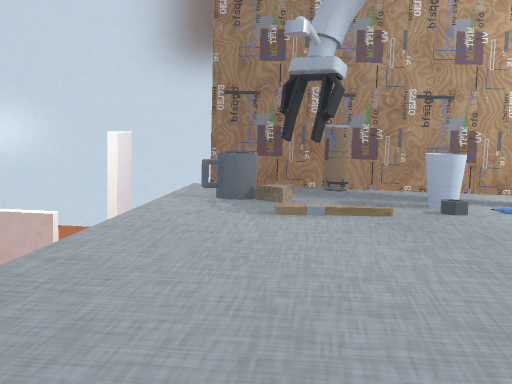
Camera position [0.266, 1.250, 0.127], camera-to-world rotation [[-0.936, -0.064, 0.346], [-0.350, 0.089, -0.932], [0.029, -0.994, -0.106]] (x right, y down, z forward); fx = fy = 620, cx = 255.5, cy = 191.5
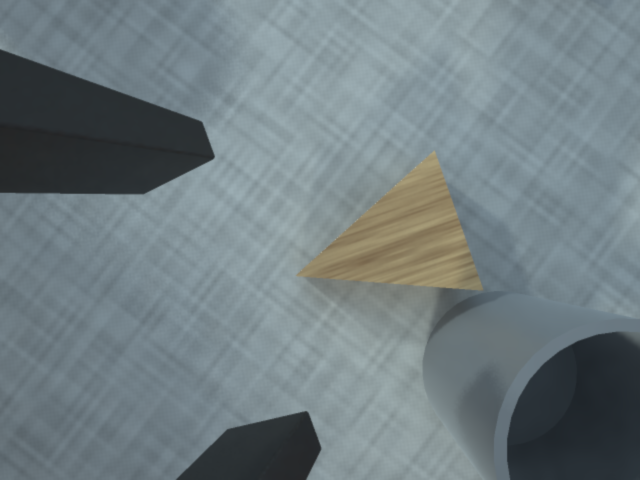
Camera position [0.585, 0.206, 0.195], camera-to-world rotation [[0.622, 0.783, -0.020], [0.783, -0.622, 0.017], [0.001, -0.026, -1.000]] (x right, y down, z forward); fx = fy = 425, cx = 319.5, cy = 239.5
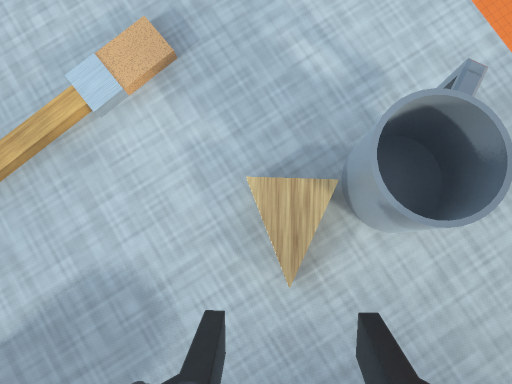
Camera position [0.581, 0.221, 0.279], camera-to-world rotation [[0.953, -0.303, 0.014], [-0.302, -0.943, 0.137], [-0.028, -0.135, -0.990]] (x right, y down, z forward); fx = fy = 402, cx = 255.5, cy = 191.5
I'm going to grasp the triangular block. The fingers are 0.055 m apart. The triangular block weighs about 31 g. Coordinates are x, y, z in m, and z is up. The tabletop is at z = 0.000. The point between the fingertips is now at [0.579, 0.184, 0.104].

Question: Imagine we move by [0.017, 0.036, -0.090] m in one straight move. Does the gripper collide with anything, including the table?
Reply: No
